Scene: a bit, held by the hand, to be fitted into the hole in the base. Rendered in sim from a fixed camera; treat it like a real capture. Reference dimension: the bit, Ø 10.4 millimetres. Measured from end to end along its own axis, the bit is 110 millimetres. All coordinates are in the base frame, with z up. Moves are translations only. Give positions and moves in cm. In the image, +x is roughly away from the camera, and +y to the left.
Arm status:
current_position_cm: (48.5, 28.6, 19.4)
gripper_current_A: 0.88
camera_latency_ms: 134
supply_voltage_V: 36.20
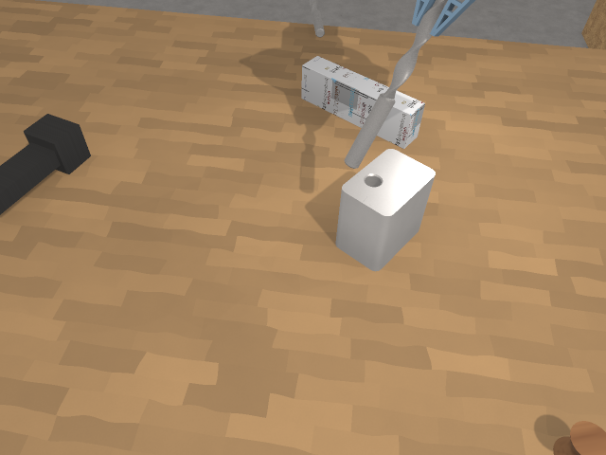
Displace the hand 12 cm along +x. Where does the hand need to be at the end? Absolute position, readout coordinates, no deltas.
(60.5, 28.6, 19.4)

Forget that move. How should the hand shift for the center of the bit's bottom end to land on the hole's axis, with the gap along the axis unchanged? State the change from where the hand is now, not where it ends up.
(-0.2, -1.6, 0.0)
